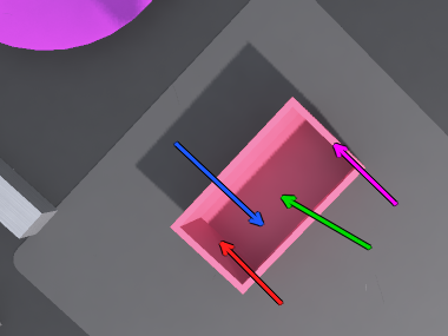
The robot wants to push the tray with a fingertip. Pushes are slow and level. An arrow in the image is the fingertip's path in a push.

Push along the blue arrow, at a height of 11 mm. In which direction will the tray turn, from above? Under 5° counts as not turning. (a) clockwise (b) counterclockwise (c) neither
b
